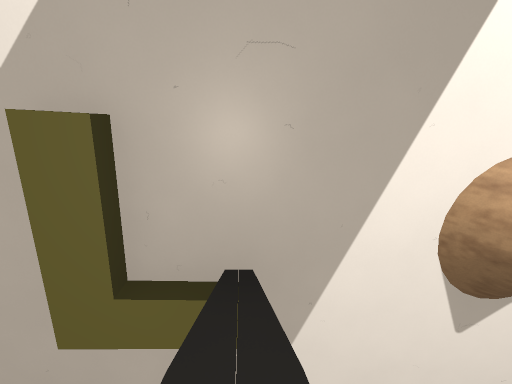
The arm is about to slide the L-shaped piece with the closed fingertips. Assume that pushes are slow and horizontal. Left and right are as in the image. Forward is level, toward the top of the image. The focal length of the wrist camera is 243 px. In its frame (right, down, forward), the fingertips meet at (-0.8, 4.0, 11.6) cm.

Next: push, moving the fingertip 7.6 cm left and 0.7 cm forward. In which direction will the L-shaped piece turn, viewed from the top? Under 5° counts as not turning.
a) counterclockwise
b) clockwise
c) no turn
c
